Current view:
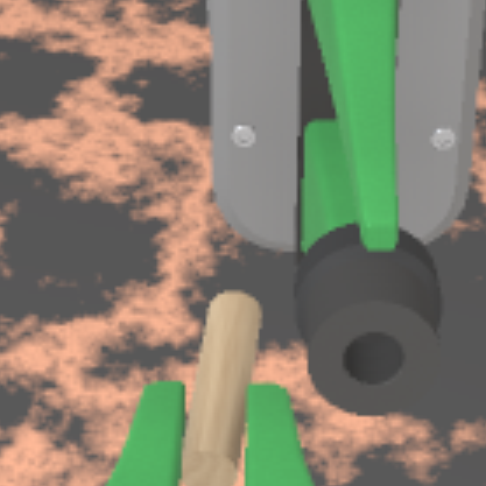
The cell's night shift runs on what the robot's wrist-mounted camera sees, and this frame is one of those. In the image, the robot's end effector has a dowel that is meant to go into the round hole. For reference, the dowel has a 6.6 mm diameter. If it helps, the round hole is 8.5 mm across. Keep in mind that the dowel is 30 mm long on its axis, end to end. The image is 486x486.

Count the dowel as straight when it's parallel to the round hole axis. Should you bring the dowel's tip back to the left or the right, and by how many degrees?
The left, 5°
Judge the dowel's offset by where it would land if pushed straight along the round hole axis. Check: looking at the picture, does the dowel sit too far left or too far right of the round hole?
Too far left
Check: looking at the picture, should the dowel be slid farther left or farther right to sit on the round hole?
Farther right
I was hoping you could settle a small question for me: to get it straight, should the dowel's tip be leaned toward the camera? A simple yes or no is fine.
No
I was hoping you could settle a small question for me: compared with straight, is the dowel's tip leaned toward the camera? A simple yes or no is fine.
Yes
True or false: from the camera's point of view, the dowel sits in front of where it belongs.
True
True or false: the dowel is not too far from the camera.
True
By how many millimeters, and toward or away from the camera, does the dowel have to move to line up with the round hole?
21.7 mm away from the camera.
